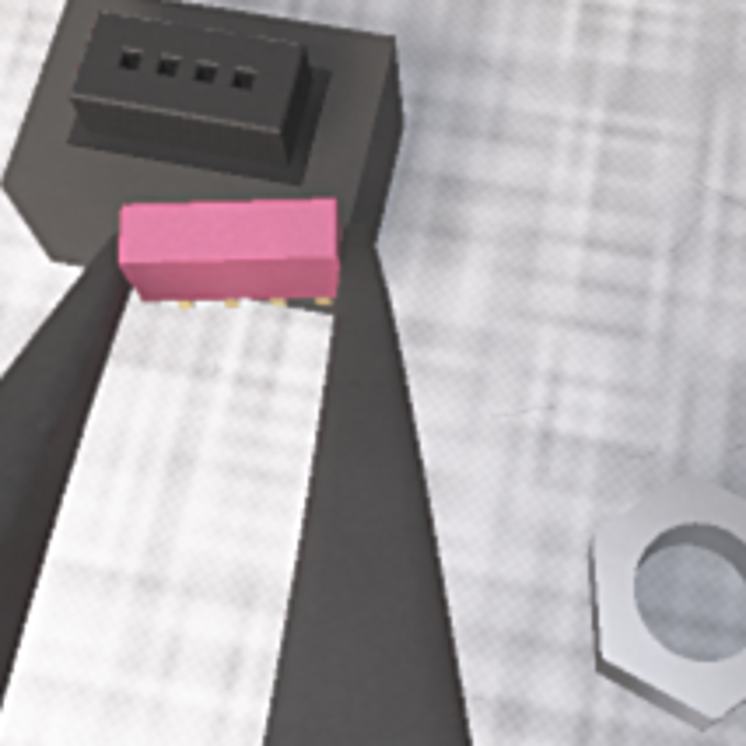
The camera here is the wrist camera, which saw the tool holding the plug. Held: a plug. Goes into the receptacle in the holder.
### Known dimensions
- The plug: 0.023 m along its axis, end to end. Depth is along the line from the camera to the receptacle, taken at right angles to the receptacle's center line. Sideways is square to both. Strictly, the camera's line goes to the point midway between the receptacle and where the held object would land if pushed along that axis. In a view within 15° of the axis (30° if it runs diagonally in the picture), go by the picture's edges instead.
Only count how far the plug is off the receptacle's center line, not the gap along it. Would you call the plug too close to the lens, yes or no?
Yes
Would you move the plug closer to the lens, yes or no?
No
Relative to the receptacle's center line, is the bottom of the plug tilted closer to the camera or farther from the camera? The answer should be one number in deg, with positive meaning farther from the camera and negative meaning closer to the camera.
2
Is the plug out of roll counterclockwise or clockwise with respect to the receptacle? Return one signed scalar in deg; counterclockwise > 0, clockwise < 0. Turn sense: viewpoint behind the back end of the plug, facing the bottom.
13
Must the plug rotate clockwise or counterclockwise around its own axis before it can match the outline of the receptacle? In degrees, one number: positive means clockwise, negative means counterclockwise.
13
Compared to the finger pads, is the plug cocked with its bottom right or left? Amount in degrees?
Left, 1°
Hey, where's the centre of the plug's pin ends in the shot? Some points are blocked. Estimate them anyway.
(255, 300)
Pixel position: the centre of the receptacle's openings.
(186, 68)
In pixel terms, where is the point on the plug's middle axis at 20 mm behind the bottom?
(232, 239)
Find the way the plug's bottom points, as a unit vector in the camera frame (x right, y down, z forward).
[0.04, 0.45, 0.89]
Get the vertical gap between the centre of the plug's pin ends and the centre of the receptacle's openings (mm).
13.6 mm
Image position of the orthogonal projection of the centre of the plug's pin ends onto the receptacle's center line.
(168, 16)
